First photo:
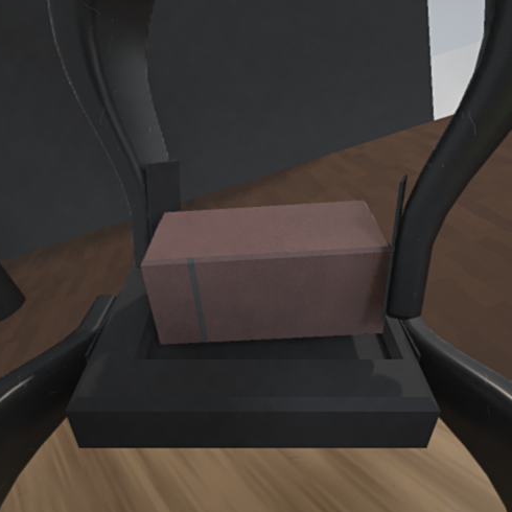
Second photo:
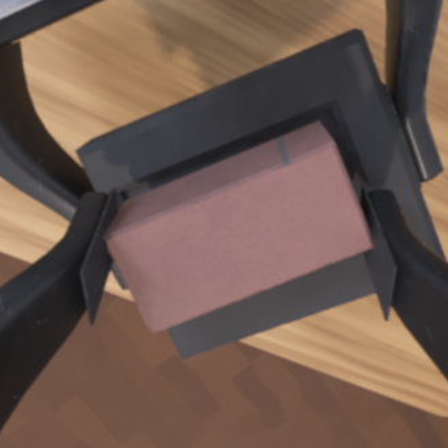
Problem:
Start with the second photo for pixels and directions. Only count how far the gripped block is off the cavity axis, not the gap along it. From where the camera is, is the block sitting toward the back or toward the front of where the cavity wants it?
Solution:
front

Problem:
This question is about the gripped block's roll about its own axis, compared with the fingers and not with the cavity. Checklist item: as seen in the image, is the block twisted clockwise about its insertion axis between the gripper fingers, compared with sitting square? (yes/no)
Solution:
No

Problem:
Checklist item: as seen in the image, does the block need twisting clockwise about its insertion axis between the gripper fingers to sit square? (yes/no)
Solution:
Yes

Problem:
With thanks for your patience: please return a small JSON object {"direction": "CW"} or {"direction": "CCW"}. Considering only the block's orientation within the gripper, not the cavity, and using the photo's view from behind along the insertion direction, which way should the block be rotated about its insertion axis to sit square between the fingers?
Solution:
{"direction": "CW"}

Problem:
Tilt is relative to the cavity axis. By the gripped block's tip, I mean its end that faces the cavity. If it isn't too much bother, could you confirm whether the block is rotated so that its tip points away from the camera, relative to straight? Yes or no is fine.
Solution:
Yes

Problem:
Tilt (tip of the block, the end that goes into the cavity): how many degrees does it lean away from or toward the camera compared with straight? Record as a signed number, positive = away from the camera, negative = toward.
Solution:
1.9°

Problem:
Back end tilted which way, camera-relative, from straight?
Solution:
Toward the camera.

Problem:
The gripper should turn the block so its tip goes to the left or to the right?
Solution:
So the tip goes to the right.

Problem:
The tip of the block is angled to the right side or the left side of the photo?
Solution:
It is angled to the left side.

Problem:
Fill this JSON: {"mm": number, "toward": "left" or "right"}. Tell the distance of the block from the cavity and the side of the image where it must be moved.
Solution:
{"mm": 1.9, "toward": "right"}
